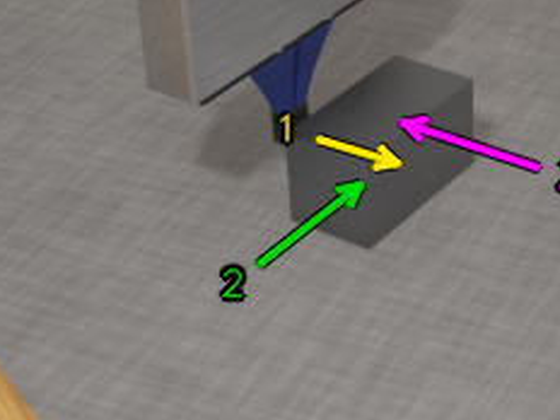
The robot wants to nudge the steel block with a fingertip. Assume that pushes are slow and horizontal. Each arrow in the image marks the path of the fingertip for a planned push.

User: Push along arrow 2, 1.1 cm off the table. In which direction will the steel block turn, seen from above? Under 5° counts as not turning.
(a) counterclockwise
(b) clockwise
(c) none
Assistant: c
